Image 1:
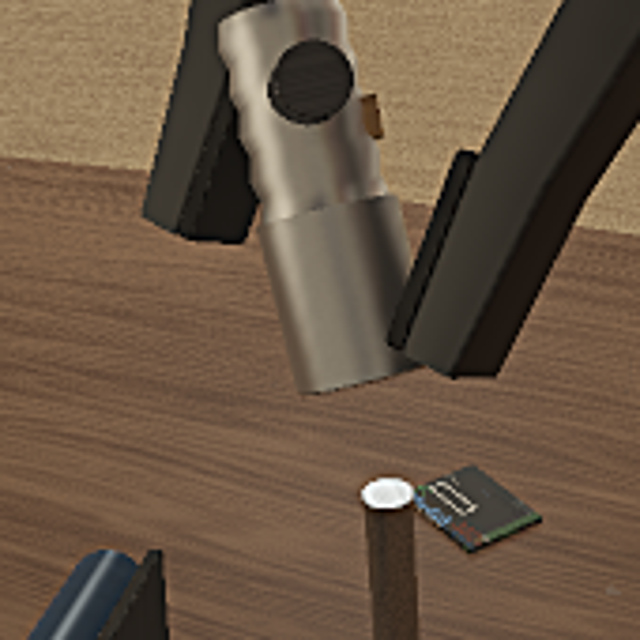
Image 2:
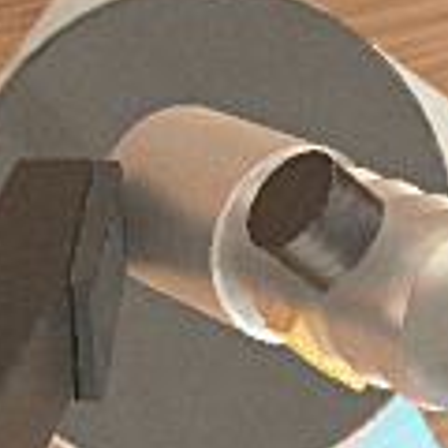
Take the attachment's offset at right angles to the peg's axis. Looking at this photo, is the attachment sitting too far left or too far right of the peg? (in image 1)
It's sitting too far left.
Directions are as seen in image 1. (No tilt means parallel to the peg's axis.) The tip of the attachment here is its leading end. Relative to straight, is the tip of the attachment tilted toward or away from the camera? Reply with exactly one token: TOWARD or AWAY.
TOWARD
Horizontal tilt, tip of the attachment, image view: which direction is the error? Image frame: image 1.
Right
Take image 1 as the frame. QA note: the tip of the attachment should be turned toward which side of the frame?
Left
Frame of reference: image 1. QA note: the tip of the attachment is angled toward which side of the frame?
Right
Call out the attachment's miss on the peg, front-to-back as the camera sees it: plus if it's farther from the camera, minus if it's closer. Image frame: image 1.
-1.4 mm
